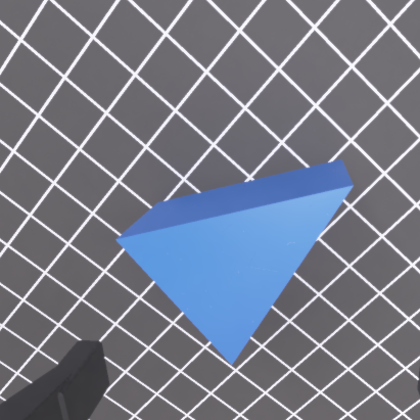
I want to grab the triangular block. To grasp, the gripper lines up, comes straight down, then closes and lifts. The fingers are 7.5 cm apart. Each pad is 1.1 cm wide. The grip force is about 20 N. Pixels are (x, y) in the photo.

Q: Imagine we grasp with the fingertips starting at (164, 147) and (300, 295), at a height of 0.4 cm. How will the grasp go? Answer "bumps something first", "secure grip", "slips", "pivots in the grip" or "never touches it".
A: secure grip
